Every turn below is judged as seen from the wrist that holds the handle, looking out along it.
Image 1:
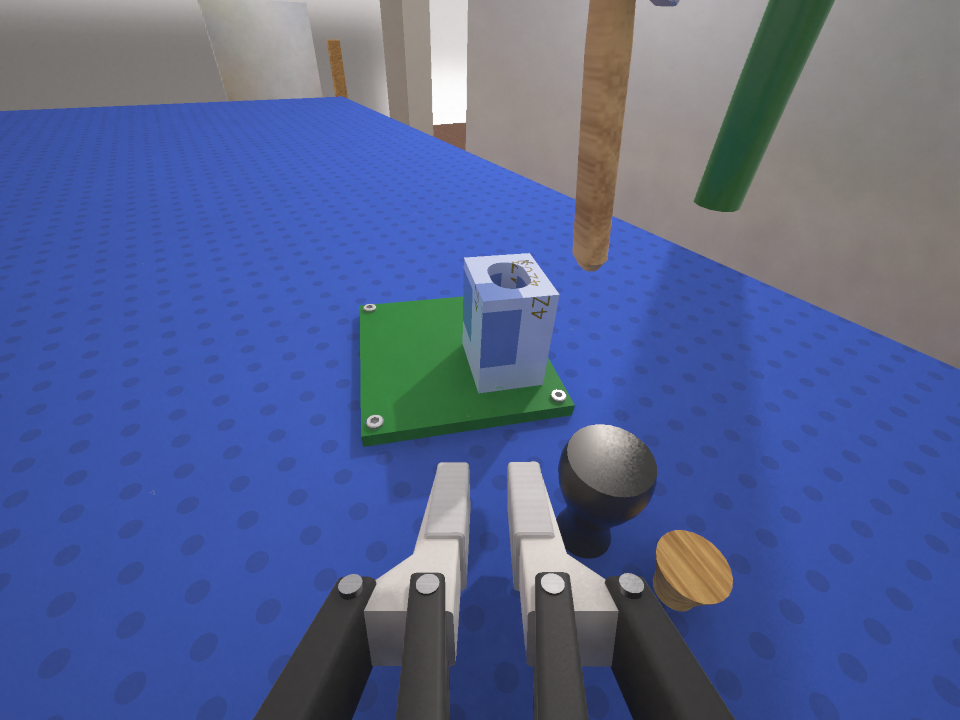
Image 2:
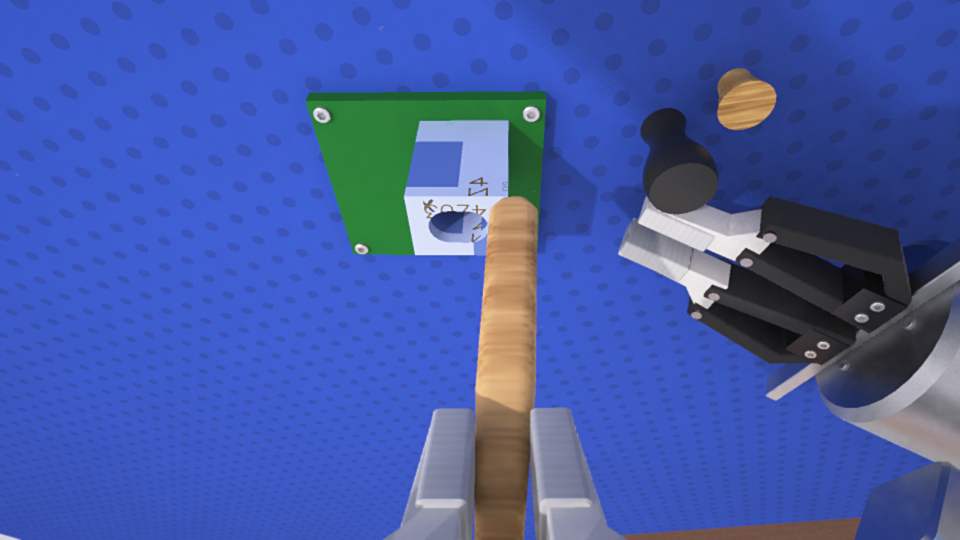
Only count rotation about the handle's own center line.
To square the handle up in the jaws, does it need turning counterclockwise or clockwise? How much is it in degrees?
Clockwise, 3.8°
